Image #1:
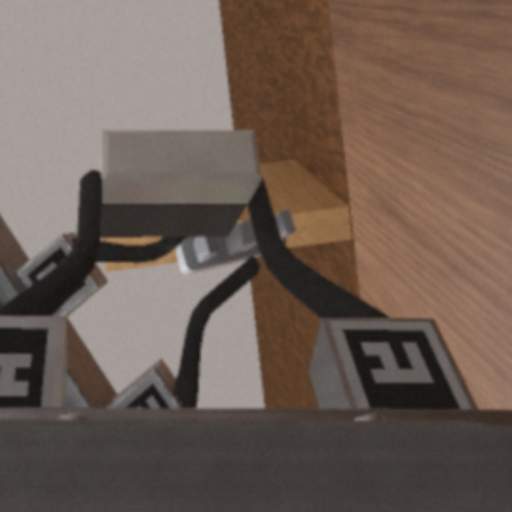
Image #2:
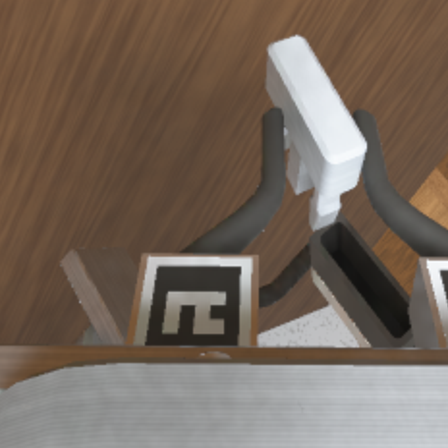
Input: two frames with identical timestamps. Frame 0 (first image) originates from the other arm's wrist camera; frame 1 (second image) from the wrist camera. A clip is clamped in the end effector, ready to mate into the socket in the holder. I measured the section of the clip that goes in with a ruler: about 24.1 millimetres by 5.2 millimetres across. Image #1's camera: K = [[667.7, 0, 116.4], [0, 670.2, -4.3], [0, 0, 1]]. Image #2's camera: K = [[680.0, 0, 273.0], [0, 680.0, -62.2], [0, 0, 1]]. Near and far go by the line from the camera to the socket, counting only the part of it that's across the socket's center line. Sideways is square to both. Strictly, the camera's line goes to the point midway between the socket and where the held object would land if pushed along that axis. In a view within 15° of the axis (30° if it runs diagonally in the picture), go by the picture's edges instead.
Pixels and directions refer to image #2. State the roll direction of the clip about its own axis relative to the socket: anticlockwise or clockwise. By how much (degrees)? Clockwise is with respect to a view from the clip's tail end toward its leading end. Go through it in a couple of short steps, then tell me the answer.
Across its leading end, its midline runs from [291, 186] to [312, 177]
Matched to the socket, that would run from [292, 188] to [310, 175]
So it's rolled about 13° clockwise
Answer: clockwise, 13 degrees
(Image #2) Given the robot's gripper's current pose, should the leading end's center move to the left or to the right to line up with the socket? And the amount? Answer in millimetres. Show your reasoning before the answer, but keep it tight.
Leading end at [301, 181], socket at [366, 277]
Gap along the axis ≈ 10.7 mm
Pushed straight in, it lands at [303, 199]
Its miss has a component of 63.3 px to the left
Scale that way ≈ 4.48 px/mm
Offset = 63.3 / 4.48 = 14.1 mm
Answer: right, 14.1 mm
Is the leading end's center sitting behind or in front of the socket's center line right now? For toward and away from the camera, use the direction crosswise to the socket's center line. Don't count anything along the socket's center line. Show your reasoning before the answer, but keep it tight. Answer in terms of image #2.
Image #2: leading end at [301, 181], socket at [366, 277]
Image #1: leading end at [250, 231], socket at [163, 215]
Let g be the gap along the axis, d the offset away from image #2's camera, and s the offset to the right in image #2
s ≈ -14.1 mm
In image #2 it looks 15.9 mm out along the axis: 0.26 g + 0.95 d + 0.16 s = 15.9
In image #1 it looks -2.8 mm out along the axis: 0.31 g - 0.81 d - 0.49 s = -2.8
Solving: g = 10.9 mm, d = 16.1 mm
Answer: behind
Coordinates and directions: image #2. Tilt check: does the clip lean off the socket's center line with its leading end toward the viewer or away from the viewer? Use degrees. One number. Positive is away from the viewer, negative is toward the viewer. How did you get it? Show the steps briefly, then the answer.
Leading end at [301, 181]
30 mm back along its center line: [312, 106]
If it were straight, that would be at [296, 120]
The difference has a component of 14.4 px away from the viewer
At about 4.88 px/mm, that's 14.4 / 4.88 = 3.0 mm
Its tail end leans asin(3.0 / 30) = 6° that way, so its leading end points toward the viewer
Answer: -6
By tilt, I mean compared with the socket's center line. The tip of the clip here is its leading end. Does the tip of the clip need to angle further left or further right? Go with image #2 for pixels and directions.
Further right
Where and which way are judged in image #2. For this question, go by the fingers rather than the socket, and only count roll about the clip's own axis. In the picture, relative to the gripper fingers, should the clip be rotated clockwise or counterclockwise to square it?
It should be rotated clockwise.
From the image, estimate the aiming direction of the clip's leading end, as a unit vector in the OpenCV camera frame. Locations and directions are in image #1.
[0.02, -0.46, -0.89]
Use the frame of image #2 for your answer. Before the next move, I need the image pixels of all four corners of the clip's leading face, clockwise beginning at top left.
[271, 144], [291, 136], [335, 221], [313, 231]
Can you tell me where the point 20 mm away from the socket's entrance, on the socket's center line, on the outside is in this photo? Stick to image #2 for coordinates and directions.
[370, 248]
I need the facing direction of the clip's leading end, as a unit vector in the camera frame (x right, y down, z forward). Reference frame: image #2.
[-0.04, 0.72, 0.69]
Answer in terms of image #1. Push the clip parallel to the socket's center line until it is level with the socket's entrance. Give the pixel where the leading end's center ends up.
[259, 217]
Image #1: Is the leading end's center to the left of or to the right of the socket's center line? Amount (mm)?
right, 18.9 mm
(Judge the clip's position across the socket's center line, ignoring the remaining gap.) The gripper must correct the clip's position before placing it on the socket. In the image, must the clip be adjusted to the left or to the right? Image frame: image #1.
To the left
